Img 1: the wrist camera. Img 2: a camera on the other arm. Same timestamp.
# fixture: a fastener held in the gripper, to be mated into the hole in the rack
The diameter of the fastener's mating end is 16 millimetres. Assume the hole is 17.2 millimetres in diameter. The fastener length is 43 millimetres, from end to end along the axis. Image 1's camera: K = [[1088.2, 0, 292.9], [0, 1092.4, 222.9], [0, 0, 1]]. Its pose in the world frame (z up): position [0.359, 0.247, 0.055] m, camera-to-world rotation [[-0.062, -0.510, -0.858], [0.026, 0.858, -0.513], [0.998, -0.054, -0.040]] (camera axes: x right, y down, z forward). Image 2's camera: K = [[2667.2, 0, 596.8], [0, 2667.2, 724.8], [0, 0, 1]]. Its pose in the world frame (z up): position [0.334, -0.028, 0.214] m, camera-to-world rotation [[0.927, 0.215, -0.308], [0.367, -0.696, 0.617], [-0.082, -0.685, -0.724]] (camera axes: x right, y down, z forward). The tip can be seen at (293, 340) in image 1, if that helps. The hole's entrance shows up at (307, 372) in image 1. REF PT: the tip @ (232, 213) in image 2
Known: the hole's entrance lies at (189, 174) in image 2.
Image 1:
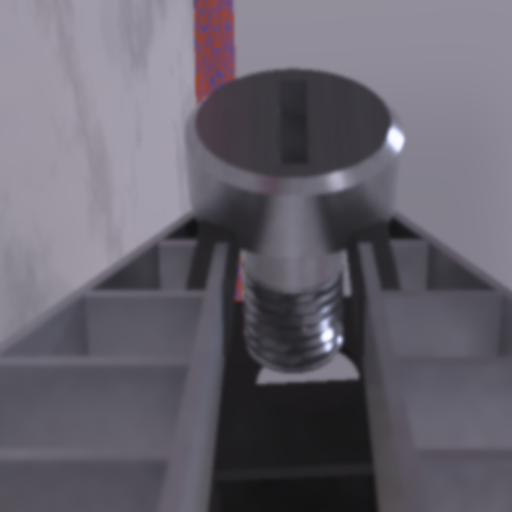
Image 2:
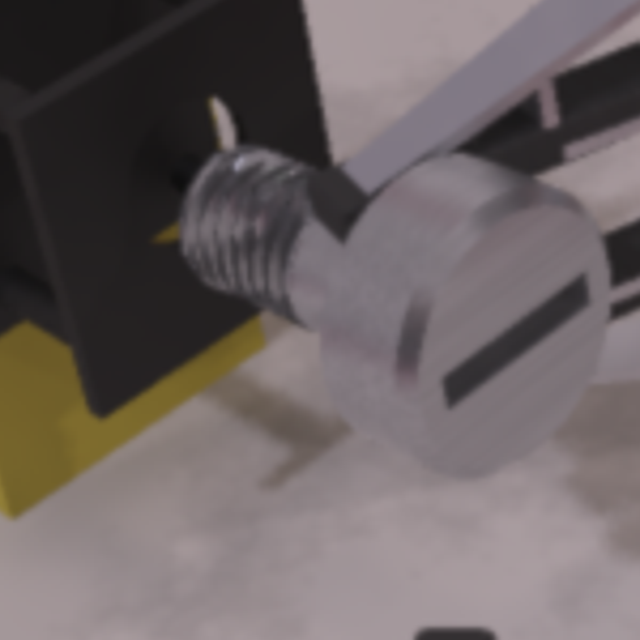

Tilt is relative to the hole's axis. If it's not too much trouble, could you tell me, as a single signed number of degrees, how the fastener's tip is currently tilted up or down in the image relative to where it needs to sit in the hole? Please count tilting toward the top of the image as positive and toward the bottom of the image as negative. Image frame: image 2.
-3°
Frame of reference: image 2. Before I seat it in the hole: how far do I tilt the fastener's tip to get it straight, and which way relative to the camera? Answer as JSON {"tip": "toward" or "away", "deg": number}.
{"tip": "toward", "deg": 3}
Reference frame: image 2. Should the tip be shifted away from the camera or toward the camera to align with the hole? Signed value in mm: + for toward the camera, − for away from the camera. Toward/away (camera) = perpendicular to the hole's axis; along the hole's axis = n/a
+1.1
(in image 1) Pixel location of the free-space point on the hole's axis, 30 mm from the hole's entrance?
(295, 231)
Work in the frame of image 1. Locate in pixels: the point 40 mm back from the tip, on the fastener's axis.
(293, 135)
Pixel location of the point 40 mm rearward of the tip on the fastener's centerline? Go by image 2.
(497, 331)
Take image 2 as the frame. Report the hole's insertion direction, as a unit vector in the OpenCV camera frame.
[-0.73, -0.45, 0.51]
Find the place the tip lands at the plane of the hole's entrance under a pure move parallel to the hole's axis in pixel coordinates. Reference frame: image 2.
(189, 190)
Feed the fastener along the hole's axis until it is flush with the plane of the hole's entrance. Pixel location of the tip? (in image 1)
(296, 371)
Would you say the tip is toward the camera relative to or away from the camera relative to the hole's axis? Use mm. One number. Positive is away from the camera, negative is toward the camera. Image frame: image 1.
+0.6
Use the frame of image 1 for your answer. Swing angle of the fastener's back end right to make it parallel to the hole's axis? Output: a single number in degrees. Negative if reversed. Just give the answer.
-4
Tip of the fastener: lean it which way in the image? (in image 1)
Right
